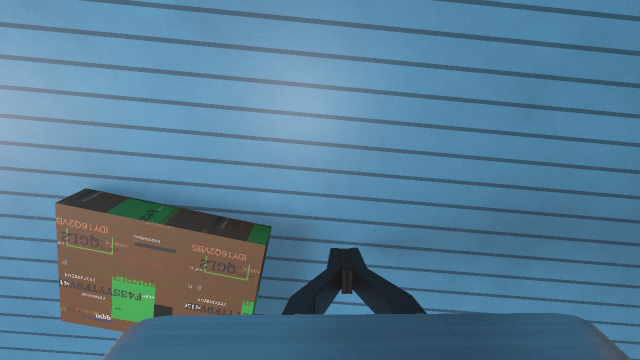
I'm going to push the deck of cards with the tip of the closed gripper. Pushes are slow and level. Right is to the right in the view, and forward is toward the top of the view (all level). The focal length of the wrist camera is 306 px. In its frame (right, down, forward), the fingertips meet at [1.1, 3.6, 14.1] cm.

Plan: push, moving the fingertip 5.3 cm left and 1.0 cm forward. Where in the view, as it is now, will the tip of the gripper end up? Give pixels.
[226, 238]

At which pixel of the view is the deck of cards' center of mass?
[167, 273]

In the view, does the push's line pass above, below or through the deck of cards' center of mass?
Above it

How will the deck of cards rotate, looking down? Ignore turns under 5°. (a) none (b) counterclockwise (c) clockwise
b
